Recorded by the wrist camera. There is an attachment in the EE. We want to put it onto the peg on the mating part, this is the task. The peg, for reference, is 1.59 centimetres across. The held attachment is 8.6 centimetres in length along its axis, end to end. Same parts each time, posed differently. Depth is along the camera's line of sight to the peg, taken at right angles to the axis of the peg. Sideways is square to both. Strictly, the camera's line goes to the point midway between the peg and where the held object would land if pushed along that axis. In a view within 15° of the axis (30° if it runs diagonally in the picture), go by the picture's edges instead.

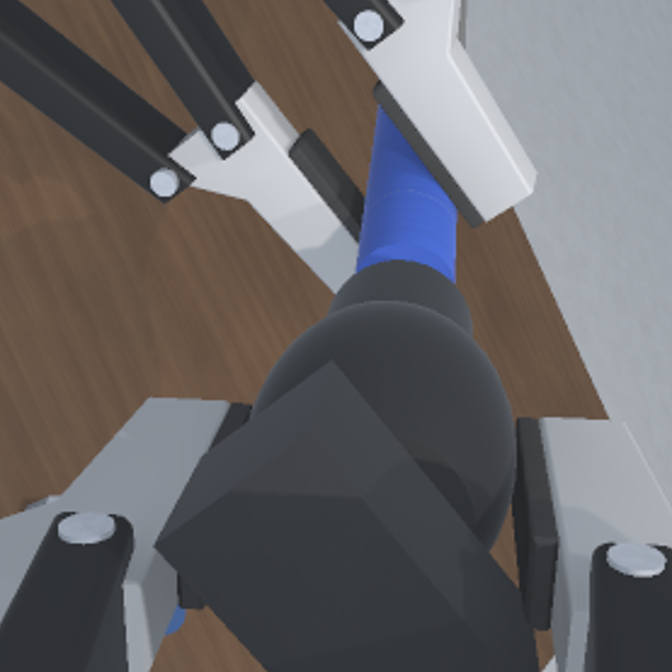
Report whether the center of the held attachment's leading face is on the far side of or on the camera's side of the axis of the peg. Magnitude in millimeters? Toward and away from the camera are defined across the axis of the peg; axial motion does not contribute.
Camera's side, 2 mm

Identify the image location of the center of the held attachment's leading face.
(399, 331)

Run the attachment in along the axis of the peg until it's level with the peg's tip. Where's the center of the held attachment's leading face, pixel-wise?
(403, 277)

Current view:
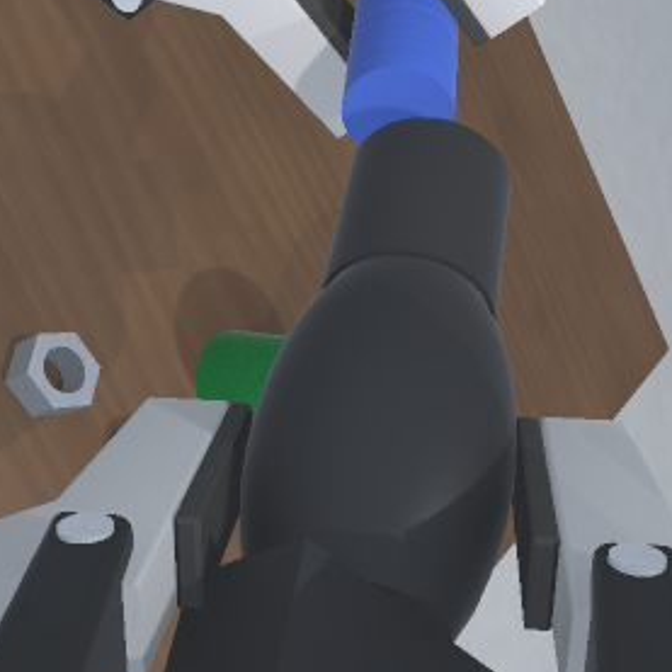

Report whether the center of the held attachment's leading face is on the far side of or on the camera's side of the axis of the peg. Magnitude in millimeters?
Far side, 2 mm

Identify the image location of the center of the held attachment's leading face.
(429, 182)

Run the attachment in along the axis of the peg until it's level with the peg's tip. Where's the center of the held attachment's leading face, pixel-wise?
(433, 126)

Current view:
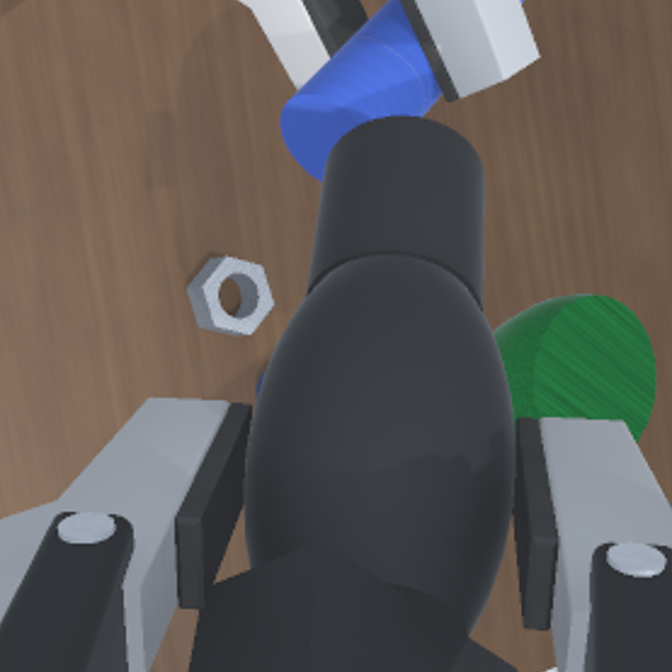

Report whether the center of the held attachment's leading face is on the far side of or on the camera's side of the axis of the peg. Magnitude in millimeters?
Camera's side, 12 mm

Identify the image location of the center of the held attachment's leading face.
(404, 180)

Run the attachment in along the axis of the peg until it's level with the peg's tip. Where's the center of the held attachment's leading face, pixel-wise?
(423, 157)

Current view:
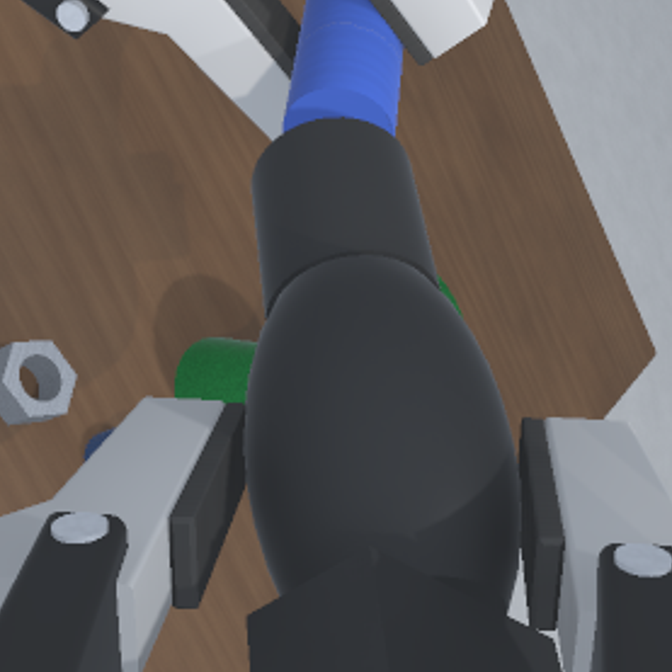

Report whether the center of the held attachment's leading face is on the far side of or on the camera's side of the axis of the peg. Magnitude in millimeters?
0 mm

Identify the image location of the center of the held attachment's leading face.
(331, 182)

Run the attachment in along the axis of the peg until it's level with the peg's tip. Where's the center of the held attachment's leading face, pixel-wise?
(338, 134)

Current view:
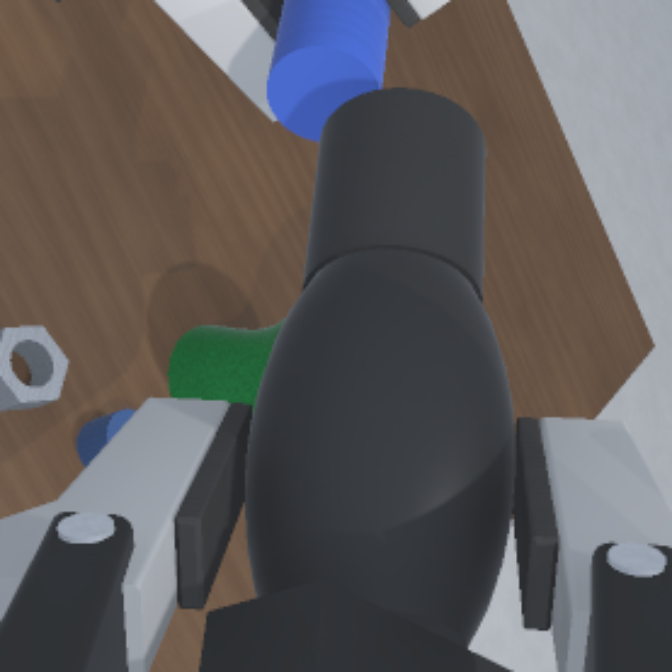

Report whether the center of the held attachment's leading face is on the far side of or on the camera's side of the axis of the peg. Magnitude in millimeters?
Camera's side, 2 mm

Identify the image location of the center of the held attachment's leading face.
(402, 148)

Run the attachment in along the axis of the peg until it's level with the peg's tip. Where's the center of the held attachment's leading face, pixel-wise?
(407, 94)

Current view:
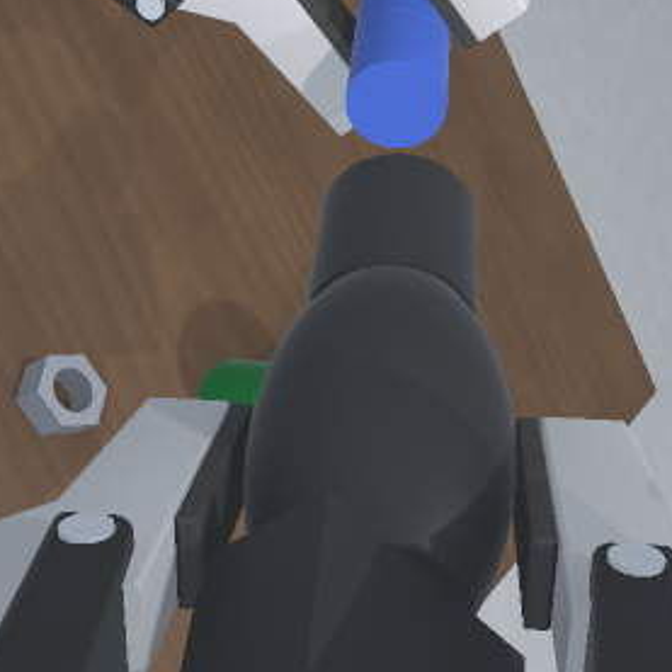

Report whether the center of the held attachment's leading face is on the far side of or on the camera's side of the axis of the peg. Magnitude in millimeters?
0 mm

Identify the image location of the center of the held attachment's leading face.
(398, 221)

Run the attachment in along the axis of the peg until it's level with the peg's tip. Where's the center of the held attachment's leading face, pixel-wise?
(407, 105)

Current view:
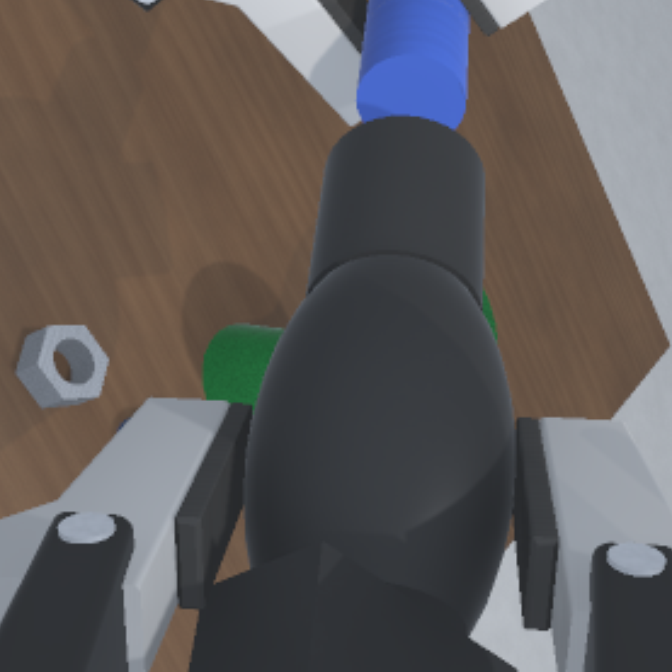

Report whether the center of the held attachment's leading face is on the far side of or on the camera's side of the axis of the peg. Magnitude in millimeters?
0 mm

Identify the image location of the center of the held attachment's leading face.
(404, 180)

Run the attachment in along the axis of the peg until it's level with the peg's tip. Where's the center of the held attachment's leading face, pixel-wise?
(410, 102)

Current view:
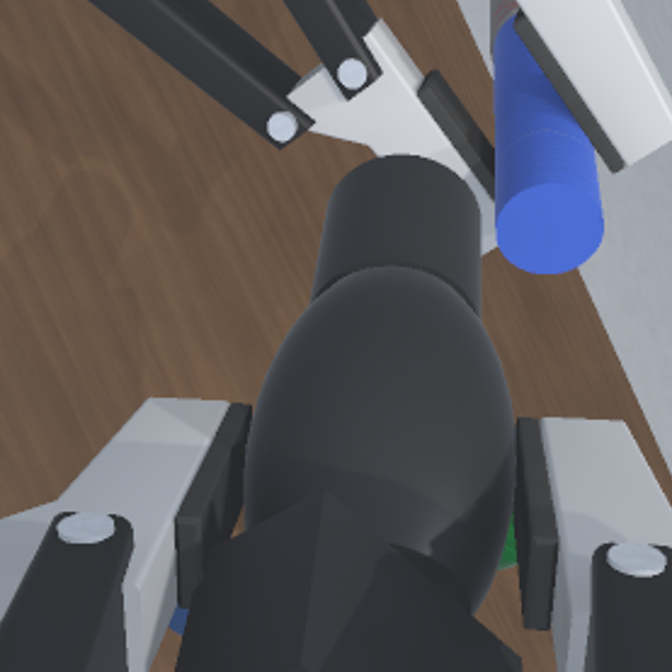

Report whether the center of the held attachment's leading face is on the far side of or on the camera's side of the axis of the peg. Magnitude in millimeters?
Camera's side, 7 mm

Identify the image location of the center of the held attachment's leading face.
(403, 222)

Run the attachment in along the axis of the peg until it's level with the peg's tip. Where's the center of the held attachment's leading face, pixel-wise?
(406, 191)
